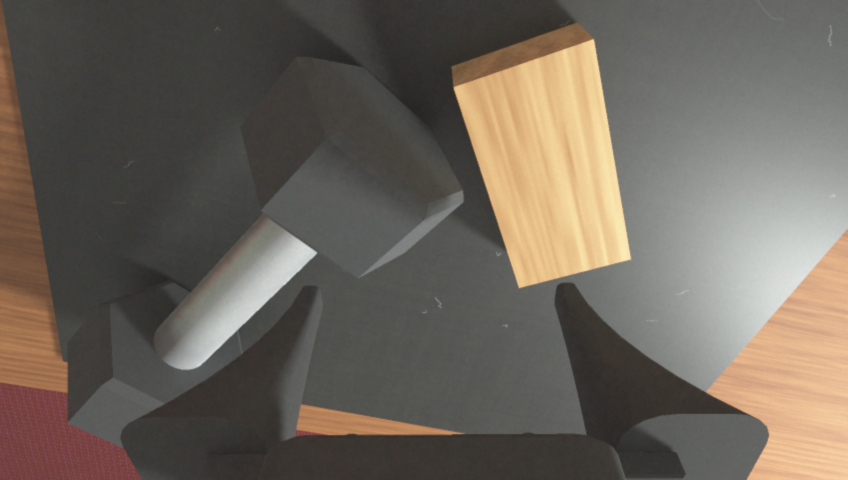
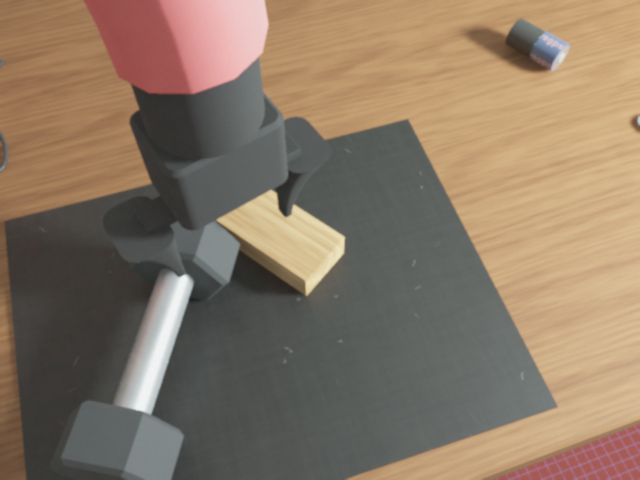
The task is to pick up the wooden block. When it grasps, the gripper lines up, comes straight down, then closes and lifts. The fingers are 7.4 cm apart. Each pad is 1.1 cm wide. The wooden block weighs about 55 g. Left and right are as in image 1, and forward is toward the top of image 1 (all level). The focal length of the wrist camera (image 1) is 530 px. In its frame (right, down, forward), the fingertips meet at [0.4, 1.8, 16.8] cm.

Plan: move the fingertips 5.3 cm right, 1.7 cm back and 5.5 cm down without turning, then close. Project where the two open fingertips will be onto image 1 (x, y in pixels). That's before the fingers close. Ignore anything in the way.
[473, 242] and [650, 240]

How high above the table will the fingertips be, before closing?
0.9 cm

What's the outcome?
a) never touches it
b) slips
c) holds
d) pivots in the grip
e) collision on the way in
c
